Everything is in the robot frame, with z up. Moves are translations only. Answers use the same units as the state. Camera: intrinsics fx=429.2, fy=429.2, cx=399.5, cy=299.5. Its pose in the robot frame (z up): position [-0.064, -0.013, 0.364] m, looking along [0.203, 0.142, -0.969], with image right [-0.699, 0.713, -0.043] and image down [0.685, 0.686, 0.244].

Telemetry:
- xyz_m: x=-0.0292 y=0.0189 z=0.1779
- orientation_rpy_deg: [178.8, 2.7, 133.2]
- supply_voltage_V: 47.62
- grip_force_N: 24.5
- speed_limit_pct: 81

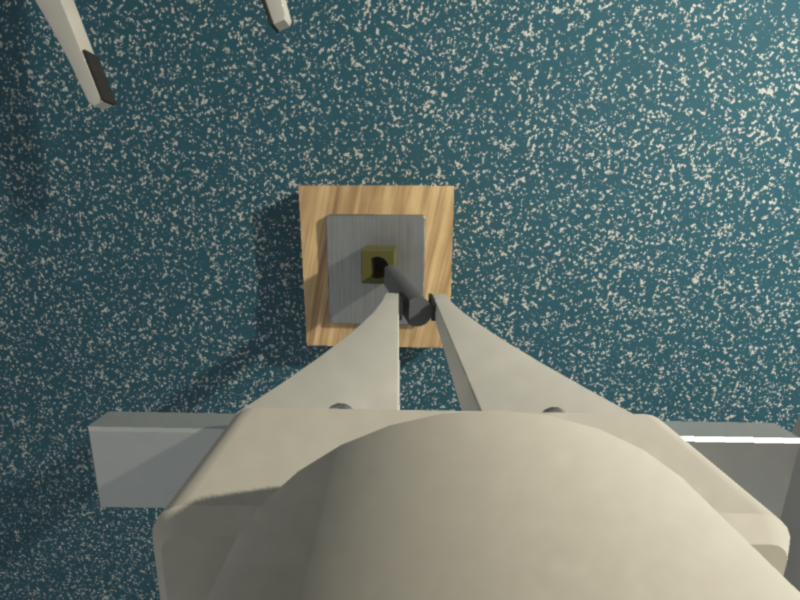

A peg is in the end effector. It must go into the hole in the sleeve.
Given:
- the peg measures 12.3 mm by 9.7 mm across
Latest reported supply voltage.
47.62 V

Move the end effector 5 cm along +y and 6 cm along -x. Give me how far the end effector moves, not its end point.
x=-0.0600 y=0.0500 z=0.0000

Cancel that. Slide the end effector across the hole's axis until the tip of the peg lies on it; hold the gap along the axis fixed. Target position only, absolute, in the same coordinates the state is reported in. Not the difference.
x=-0.0270 y=0.0105 z=0.1779
